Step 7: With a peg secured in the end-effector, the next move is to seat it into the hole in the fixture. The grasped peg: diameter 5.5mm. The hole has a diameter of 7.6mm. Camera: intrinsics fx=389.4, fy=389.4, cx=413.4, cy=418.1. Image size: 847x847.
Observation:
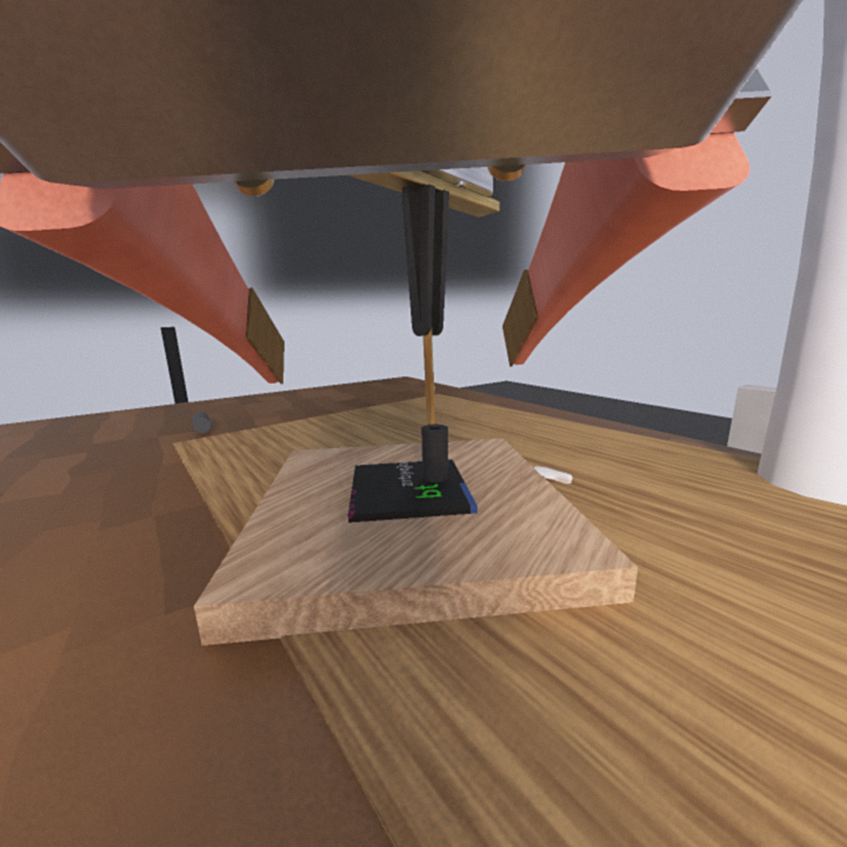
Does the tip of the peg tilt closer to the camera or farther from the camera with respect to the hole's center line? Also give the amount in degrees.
4° farther
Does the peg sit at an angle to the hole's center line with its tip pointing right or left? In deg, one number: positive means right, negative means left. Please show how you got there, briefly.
Tip at (431, 425)
50 mm back along its center line: (427, 343)
If it were straight, that would be at (429, 343)
The difference has a component of 1.9 px left
At about 1.73 px/mm, that's 1.9 / 1.73 = 1.1 mm
Its upper end leans asin(1.1 / 50) = 1° that way, so its tip points right
Answer: 1
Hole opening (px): (434, 427)
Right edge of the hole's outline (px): (440, 427)
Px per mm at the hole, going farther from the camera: 0.4
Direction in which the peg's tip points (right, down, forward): [0.06, 0.95, 0.32]
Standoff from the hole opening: 2.6 mm
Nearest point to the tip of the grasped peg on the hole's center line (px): (434, 423)
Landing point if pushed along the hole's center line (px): (431, 429)
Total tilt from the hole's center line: 4°
